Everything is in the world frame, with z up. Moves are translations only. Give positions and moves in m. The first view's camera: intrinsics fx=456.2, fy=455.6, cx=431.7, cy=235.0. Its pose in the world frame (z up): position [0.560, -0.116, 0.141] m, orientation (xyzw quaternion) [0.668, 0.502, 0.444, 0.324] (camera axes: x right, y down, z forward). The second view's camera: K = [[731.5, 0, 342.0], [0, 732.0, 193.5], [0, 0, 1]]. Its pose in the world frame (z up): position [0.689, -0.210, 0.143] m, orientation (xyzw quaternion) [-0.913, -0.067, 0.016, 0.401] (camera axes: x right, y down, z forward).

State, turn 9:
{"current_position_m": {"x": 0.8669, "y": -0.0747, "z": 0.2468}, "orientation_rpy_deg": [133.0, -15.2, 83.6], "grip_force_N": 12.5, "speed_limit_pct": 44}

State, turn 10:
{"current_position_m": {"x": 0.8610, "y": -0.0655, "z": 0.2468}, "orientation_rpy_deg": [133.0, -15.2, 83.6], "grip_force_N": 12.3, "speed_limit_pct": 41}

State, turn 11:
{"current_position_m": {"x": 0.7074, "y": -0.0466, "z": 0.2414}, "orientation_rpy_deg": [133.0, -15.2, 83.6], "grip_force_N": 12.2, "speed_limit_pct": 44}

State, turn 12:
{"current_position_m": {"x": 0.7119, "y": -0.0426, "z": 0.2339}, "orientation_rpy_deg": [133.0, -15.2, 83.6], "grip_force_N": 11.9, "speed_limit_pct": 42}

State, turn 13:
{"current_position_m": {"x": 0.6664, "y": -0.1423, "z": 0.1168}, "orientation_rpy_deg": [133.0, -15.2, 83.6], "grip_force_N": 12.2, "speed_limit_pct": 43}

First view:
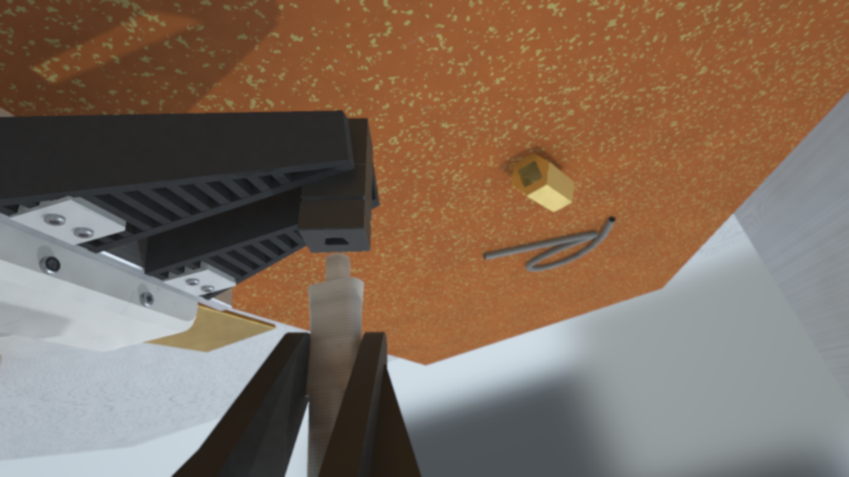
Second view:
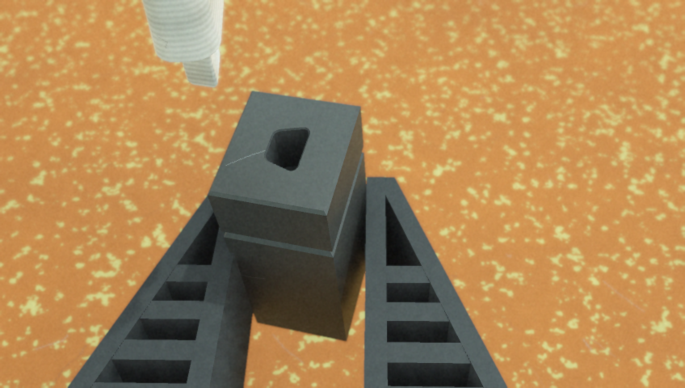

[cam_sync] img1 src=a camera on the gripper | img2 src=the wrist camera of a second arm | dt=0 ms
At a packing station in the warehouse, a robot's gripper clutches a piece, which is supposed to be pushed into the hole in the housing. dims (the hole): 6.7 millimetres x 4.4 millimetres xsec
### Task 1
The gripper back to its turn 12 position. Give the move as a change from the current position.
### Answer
{"x": 0.0455, "y": 0.0997, "z": 0.1171}
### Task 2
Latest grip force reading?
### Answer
12.2 N
